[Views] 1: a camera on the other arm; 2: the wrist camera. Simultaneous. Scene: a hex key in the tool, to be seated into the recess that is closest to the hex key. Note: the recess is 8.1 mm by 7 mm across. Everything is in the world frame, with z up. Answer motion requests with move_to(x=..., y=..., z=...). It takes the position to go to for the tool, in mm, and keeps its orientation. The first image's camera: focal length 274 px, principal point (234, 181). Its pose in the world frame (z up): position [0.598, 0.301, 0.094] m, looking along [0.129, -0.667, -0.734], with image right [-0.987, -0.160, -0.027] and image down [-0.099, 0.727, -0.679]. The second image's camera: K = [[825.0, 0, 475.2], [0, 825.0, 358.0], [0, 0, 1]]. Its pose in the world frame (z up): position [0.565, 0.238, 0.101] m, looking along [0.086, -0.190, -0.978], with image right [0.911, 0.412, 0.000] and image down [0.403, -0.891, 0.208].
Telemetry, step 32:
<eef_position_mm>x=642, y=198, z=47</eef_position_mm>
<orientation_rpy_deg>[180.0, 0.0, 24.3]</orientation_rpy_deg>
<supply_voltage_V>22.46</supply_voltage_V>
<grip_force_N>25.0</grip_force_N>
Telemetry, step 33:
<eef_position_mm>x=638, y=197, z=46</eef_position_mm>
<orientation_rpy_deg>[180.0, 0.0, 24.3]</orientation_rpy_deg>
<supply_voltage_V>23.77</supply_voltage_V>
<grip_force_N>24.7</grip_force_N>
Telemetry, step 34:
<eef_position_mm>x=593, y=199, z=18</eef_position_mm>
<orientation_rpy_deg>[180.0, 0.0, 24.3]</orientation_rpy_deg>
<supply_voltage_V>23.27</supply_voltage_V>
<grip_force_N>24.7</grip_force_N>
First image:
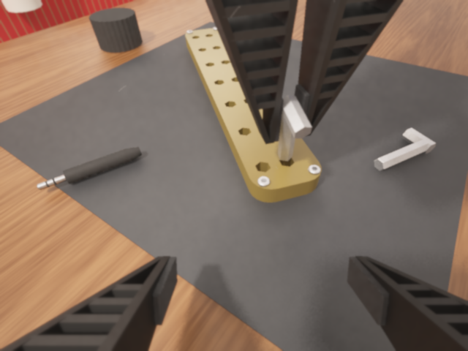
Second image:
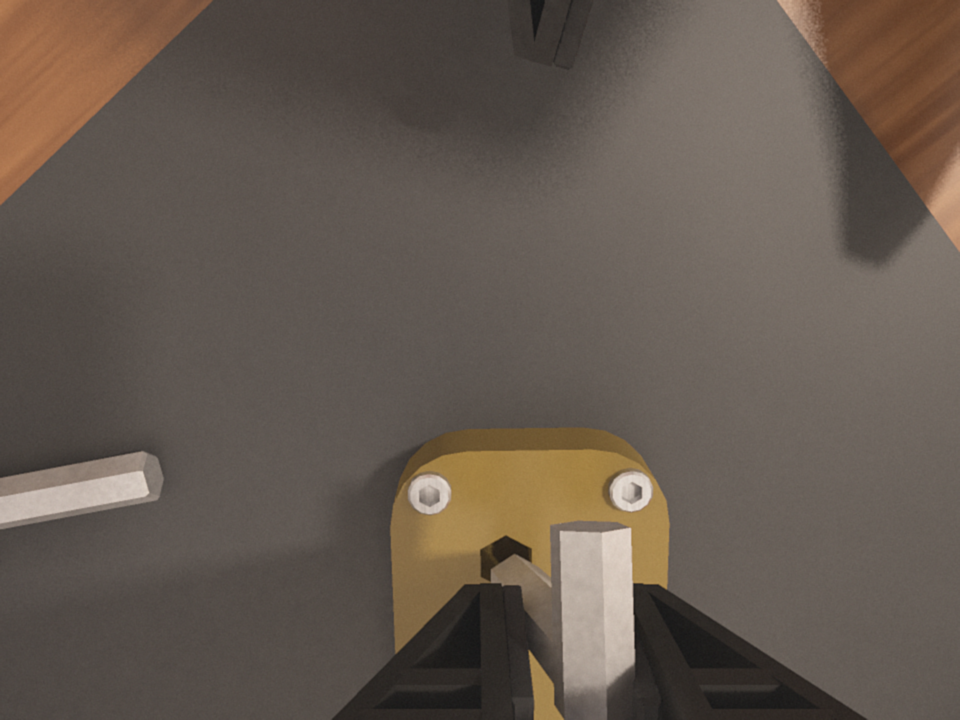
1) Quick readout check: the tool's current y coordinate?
199
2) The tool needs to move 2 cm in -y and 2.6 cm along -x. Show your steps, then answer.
Now at x=593, y=199, z=18
Move by x=-26, y=-20, z=0
x: 593 - 26 = 567
y: 199 - 20 = 179
z: 18 + 0 = 18
So: move_to(x=567, y=179, z=18)
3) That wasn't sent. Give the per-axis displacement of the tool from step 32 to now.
x=-49, y=1, z=-29
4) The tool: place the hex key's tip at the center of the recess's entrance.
move_to(x=592, y=199, z=14)
